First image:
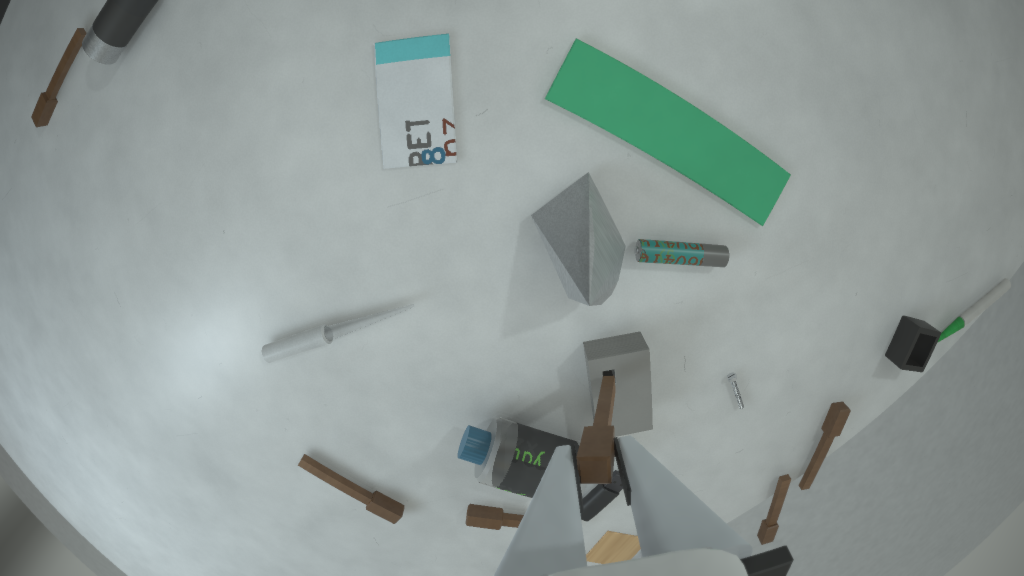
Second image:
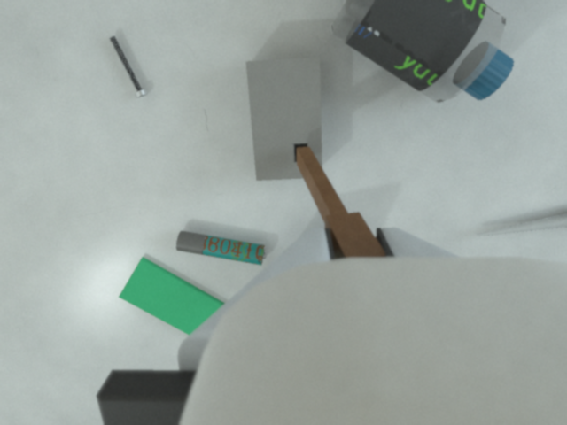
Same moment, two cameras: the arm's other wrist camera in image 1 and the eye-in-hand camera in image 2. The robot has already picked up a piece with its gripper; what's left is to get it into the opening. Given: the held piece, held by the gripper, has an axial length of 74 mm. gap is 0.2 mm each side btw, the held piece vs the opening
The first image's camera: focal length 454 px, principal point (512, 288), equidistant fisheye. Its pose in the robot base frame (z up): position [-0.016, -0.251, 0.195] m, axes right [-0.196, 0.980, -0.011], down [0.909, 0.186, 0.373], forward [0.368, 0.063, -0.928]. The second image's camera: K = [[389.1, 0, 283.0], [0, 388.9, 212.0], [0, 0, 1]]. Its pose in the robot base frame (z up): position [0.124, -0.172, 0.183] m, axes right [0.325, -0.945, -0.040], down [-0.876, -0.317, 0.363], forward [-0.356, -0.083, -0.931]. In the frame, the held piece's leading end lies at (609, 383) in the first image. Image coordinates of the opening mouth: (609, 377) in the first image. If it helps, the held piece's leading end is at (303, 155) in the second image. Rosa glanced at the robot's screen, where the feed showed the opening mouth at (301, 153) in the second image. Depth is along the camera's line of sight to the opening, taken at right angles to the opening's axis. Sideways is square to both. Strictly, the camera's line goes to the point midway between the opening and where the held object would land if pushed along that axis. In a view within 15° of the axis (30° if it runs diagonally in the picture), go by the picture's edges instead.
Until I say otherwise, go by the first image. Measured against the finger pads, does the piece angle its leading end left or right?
right
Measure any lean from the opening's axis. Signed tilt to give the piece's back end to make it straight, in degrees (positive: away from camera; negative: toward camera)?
+15°
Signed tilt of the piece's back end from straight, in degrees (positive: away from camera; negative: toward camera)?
-15°
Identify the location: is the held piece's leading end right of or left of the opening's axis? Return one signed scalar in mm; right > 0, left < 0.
-0.8
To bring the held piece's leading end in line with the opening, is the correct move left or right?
right
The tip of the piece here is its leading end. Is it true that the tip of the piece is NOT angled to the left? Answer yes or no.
yes
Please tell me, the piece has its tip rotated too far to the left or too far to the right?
Too far to the right.
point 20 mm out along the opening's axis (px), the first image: (617, 402)
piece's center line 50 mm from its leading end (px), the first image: (600, 436)
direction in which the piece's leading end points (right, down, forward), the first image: [0.26, -0.19, 0.95]
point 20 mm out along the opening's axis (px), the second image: (301, 164)
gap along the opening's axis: 4.8 mm
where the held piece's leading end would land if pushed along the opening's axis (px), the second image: (303, 153)
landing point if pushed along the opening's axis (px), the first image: (607, 377)
